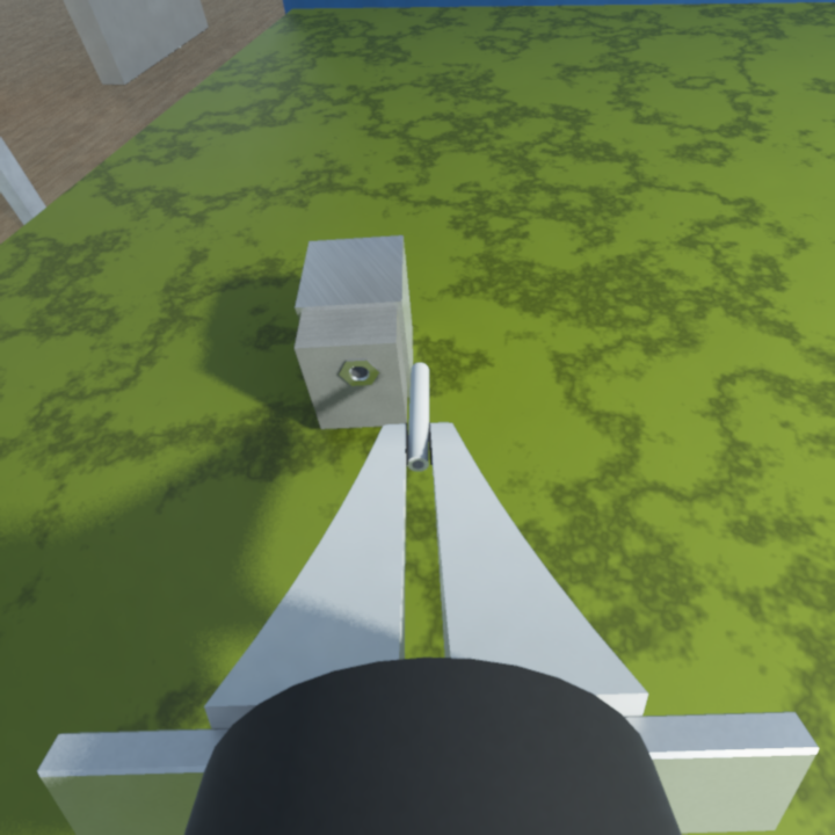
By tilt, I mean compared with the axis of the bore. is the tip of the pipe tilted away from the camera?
yes
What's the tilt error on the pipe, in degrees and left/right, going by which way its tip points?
2° right
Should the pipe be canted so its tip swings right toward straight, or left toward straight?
Left
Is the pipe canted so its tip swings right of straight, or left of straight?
Right
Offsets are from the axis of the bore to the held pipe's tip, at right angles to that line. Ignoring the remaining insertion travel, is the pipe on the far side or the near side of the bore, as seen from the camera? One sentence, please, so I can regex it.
It is on the near side.
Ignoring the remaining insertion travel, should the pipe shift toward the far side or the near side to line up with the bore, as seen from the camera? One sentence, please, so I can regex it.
It should shift toward the far side.
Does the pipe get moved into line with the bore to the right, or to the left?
left
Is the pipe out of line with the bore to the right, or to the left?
right
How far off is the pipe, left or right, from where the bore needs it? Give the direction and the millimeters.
23.2 mm right
